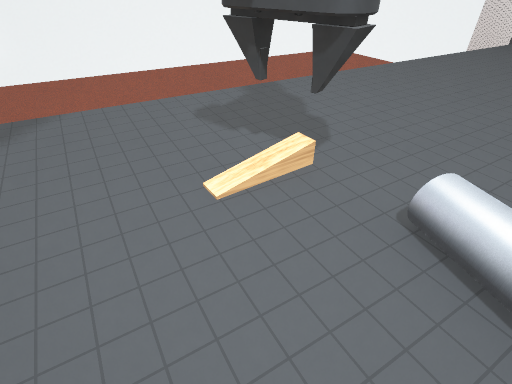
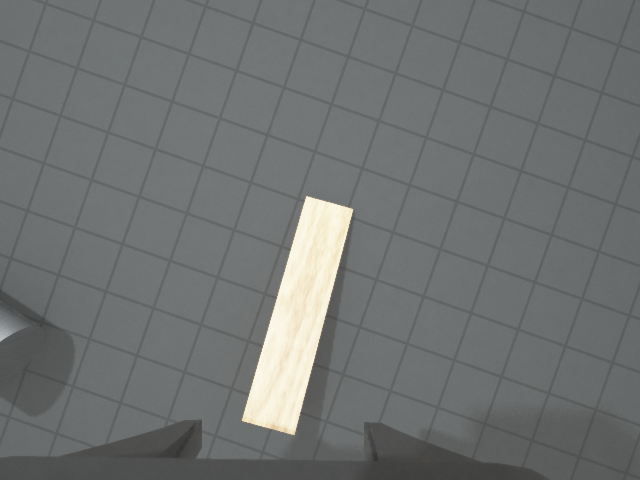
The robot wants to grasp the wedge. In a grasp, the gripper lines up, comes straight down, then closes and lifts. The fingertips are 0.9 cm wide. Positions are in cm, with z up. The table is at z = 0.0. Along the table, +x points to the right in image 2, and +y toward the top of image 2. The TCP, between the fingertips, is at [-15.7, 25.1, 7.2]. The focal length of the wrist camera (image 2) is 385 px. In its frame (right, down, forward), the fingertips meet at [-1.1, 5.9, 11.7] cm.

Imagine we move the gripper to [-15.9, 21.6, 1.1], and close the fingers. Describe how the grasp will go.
The fingers miss it, and close on air.

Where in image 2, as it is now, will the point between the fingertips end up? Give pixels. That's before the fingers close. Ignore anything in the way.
[290, 442]
